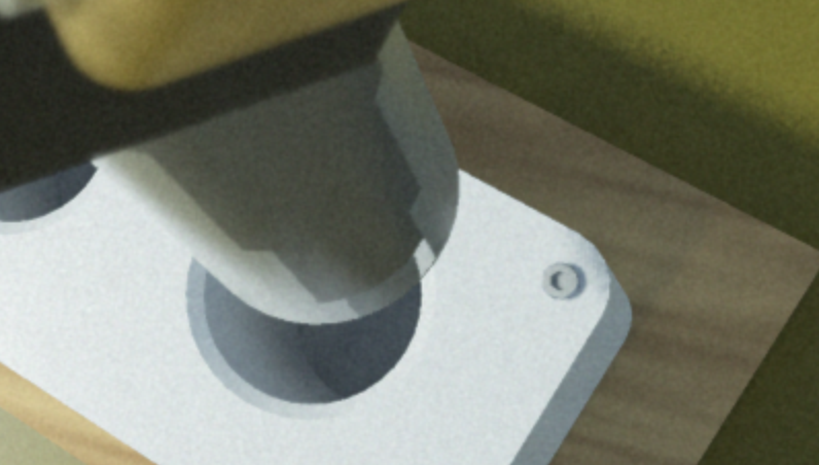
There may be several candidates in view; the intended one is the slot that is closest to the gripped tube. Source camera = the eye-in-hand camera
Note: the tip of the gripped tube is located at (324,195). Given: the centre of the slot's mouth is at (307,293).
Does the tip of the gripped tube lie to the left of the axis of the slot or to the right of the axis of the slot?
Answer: Right

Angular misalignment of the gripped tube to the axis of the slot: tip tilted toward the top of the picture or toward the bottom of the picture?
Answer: Down

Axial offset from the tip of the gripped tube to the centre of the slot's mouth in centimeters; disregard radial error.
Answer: Unclear from nearly end-on: roughly 3.90 to 6.10 cm. A side view would help.
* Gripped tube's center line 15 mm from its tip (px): (290,148)
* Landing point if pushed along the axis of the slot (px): (395,238)
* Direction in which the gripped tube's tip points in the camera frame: [0.37, 0.25, 0.89]
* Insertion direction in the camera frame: [0.38, 0.10, 0.92]
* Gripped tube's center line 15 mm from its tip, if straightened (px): (289,174)

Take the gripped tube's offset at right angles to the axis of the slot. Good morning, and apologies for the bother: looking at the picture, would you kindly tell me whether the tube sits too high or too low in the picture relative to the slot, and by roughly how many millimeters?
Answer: Too high, by 6.1 mm

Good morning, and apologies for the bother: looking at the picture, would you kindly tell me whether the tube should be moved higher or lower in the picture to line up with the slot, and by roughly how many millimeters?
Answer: Lower, by 6.1 mm
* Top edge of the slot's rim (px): (305,184)
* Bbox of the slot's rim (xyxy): [200, 185, 419, 403]
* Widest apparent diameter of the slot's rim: 221 px
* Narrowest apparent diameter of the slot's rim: 217 px
